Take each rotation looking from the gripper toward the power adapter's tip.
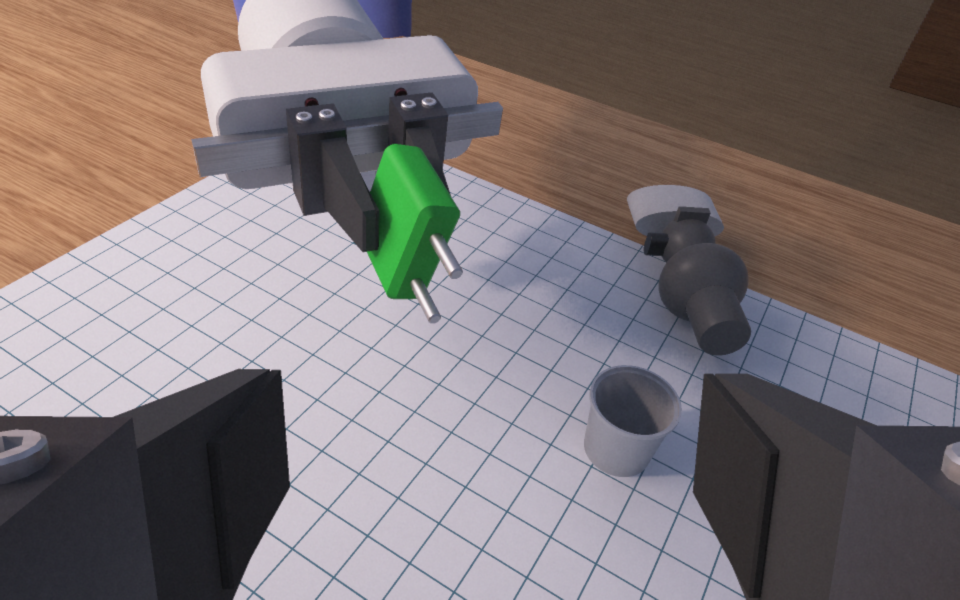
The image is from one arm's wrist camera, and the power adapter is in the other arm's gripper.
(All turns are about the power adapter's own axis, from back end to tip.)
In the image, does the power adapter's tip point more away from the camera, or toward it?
toward

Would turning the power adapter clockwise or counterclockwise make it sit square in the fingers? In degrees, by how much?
clockwise, 17°
